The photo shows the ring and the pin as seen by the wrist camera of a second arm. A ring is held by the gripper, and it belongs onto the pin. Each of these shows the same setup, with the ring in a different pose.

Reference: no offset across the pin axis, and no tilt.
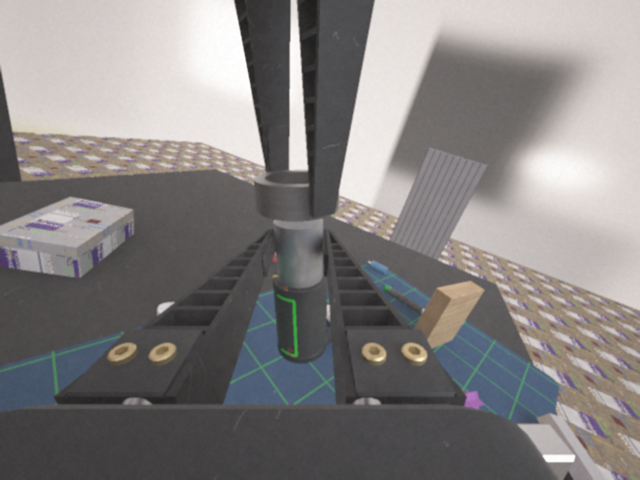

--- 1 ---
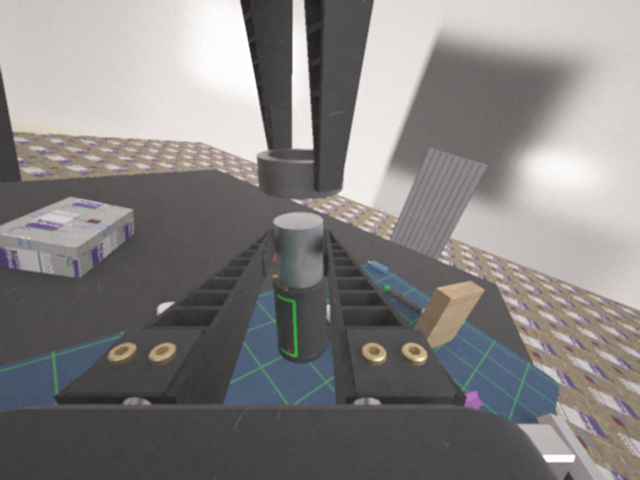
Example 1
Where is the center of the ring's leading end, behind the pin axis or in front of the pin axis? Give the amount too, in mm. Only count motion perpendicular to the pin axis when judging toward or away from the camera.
1 mm behind
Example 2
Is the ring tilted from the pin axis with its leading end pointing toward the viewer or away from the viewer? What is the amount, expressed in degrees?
2.2° away
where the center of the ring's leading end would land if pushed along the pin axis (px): (302, 219)

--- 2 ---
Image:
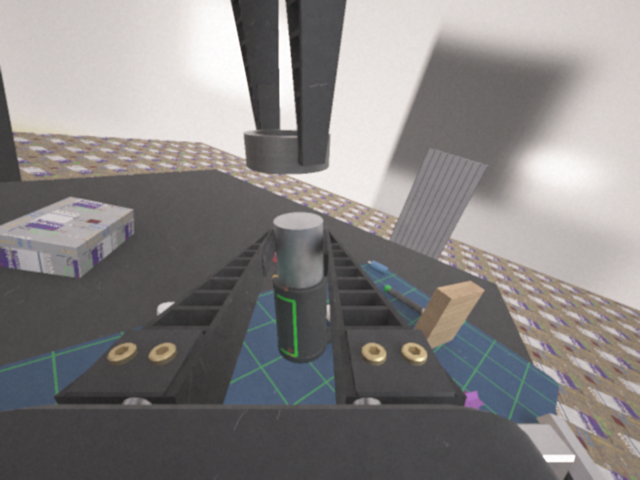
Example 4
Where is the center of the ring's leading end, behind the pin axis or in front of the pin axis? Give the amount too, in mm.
9 mm behind
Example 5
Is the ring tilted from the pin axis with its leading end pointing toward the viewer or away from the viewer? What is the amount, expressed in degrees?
2.3° away
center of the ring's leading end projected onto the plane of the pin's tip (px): (290, 215)

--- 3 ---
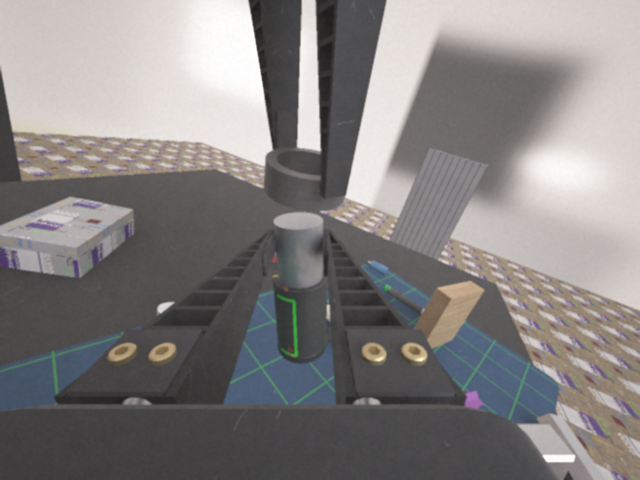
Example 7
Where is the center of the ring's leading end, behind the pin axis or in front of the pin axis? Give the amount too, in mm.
4 mm behind
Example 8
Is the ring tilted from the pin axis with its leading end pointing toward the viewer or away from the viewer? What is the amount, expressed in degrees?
11.6° away
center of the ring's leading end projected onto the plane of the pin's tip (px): (305, 217)

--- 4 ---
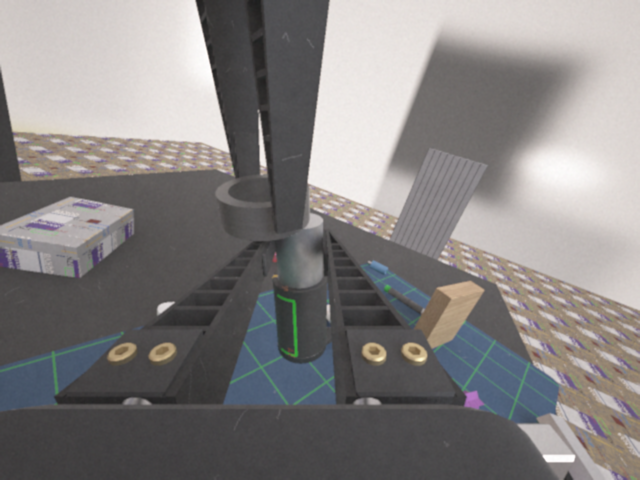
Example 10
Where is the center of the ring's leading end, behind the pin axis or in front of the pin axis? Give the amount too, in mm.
8 mm in front
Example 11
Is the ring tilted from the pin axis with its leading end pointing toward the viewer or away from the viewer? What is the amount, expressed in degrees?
7.2° away
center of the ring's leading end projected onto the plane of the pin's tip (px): (267, 226)

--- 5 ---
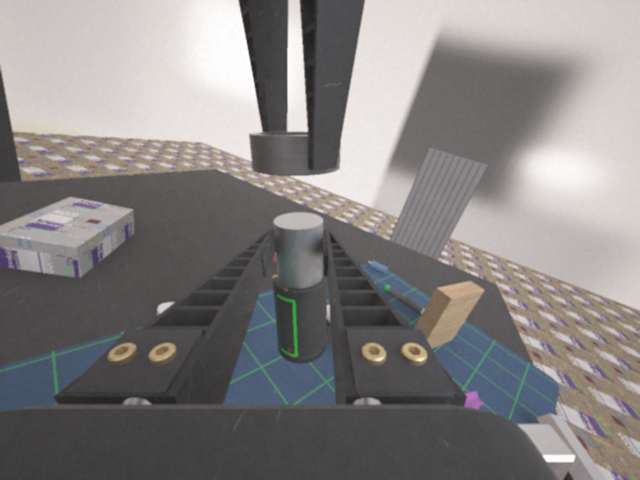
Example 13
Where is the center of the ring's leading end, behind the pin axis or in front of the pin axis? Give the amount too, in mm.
0 mm
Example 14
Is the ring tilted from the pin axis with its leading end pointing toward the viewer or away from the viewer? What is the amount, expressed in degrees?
0.0°
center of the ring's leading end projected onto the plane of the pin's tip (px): (298, 220)

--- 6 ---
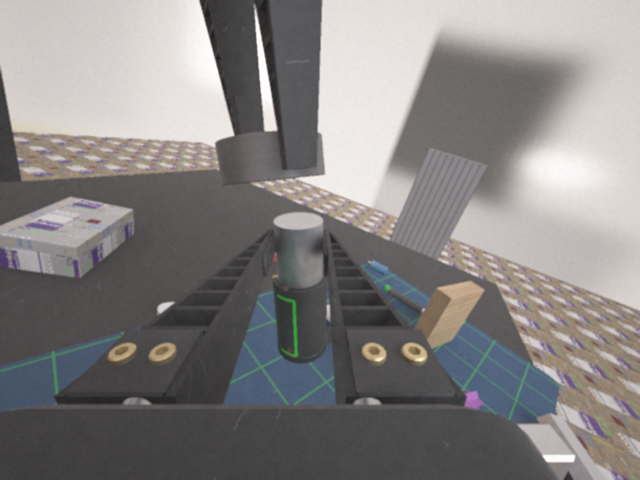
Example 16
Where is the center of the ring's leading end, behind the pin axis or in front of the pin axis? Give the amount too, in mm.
20 mm in front
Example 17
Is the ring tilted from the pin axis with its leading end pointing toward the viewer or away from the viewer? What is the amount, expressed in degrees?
11.7° toward
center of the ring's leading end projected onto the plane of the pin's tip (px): (278, 236)
